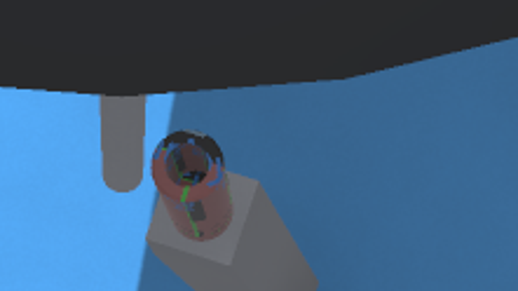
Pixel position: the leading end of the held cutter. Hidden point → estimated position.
(122, 175)
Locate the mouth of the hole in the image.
(187, 165)
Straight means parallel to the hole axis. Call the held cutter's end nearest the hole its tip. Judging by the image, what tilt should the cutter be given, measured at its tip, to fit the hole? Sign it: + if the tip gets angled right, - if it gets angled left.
7°
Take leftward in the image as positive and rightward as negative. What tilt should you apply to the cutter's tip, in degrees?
-7°
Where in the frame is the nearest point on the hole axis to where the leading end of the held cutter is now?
(184, 156)
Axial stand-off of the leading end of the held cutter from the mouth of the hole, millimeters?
Hard to tell from nearly end-on: roughly 1 to 18 mm. A side view would help.
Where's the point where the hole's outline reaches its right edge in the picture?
(209, 164)
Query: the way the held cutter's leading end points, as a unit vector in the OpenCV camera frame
[0.00, 0.28, 0.96]
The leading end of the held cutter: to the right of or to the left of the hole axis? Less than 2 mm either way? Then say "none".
left
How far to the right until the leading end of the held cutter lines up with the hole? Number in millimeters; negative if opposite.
6.9
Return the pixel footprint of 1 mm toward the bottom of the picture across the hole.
8.6
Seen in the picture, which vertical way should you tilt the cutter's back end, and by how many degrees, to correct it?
Down, 12°
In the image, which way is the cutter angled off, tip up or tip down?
Tip down
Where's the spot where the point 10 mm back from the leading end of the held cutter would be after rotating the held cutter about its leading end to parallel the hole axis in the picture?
(111, 154)
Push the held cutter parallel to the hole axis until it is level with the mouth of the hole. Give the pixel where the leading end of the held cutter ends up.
(127, 183)
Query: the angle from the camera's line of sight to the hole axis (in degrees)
14
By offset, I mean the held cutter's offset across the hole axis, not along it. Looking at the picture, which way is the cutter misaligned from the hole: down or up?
Down
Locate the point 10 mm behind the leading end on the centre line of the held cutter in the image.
(122, 135)
